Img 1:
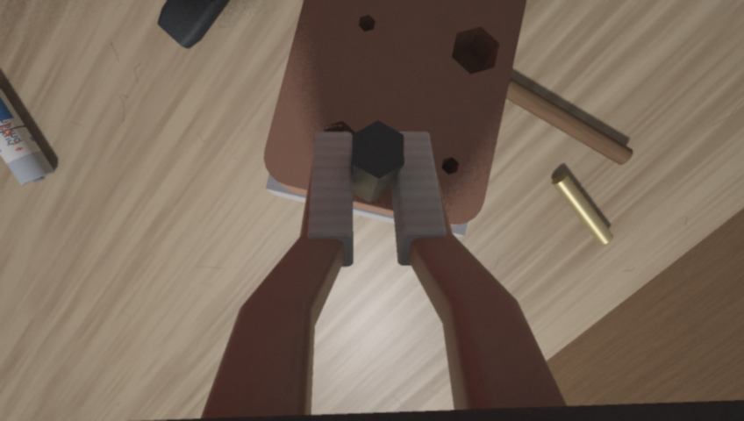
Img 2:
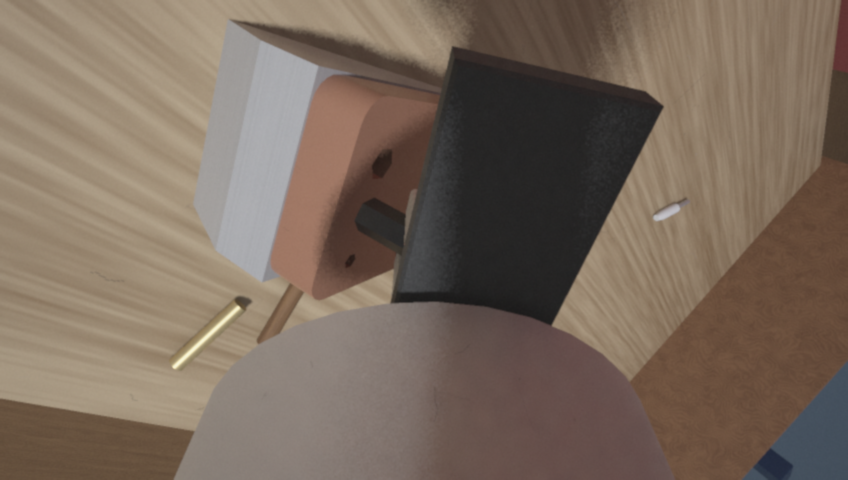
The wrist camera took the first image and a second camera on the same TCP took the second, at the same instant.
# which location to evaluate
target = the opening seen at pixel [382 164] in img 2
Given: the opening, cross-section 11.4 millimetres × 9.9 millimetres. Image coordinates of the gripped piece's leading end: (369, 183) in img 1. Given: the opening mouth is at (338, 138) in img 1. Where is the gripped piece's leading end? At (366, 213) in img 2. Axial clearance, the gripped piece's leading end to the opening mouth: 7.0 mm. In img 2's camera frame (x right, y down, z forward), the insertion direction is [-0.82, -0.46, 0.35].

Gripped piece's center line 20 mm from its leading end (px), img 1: (372, 171)
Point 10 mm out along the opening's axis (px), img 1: (337, 129)
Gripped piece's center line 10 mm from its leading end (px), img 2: (393, 229)
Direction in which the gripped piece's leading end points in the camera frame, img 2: [-0.82, -0.46, 0.35]
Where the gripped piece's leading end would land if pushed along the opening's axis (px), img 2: (347, 203)
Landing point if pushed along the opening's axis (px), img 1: (368, 186)

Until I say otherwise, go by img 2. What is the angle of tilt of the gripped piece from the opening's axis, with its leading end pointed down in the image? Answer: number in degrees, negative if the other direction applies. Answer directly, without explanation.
0

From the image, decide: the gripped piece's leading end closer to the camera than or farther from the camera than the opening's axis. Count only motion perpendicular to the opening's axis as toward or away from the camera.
Closer

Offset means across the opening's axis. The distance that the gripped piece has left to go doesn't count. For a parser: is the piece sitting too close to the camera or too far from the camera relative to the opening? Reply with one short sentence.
It is too close to the camera.

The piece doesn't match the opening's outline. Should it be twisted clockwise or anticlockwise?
clockwise

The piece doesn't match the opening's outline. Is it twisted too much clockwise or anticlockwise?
anticlockwise
